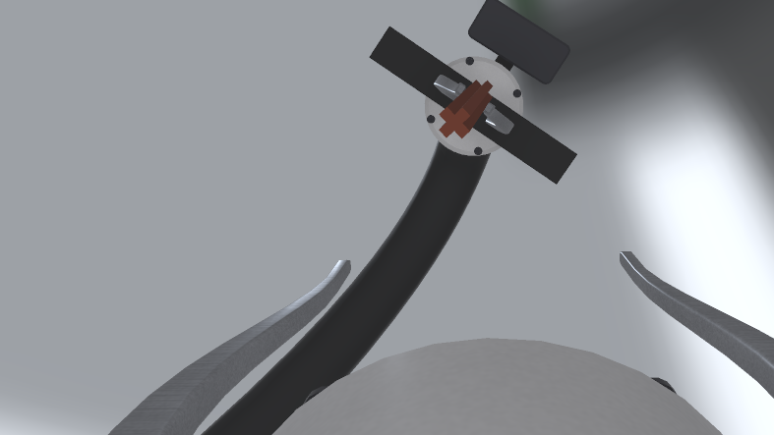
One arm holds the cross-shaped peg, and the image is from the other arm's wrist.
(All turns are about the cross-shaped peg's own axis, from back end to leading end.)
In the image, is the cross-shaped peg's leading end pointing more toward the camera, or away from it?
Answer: Toward
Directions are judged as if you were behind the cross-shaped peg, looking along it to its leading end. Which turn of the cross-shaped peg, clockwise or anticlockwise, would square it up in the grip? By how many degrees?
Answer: Clockwise, 13°
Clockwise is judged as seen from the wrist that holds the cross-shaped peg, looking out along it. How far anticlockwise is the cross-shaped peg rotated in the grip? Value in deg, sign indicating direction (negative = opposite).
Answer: 13
